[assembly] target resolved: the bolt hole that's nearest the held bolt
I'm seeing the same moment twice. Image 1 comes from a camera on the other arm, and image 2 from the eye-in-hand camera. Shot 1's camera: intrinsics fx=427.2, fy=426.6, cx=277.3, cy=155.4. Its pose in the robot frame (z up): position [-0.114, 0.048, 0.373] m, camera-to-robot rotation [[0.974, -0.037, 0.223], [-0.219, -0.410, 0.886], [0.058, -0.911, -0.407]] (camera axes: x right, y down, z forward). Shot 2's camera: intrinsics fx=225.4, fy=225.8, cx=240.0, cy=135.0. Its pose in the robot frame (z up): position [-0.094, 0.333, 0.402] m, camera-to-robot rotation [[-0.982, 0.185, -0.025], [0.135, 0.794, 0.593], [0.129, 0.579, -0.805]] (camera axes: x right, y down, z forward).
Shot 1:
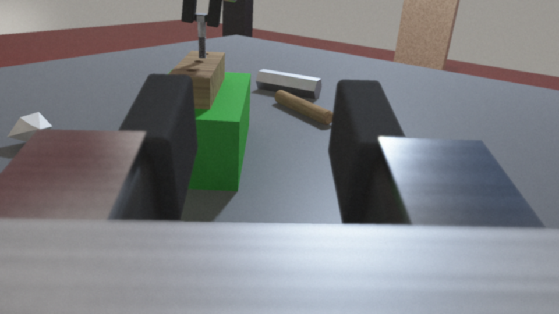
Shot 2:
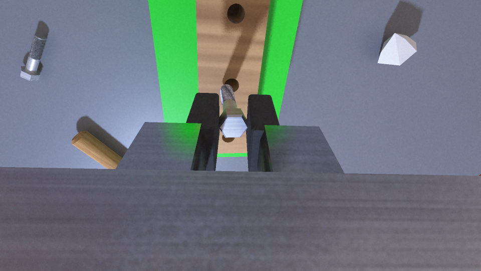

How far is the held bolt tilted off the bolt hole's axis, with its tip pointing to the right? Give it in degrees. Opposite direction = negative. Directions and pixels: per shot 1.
0

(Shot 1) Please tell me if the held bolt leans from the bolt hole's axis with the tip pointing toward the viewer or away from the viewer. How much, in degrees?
Away, 1°

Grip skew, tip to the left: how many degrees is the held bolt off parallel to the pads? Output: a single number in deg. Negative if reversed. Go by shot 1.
-7

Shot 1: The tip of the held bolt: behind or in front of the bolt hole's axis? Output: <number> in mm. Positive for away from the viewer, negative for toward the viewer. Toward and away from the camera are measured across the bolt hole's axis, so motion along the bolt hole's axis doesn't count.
0.7
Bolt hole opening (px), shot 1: [198, 61]
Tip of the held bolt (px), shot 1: [202, 57]
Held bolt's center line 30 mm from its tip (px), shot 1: [201, 16]
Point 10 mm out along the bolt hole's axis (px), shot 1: [198, 48]
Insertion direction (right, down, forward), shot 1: [-0.06, 0.91, 0.41]
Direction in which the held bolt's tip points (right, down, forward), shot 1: [-0.06, 0.90, 0.42]
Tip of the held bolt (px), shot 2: [226, 90]
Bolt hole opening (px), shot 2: [231, 85]
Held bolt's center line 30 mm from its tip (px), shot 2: [233, 124]
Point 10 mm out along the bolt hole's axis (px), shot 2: [233, 94]
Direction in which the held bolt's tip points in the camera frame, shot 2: [-0.13, -0.56, 0.81]
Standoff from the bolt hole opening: 2.8 mm
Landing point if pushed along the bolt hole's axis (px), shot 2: [225, 87]
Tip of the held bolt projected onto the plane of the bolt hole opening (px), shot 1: [202, 61]

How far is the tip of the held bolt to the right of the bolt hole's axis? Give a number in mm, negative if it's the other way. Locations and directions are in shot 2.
-2.9
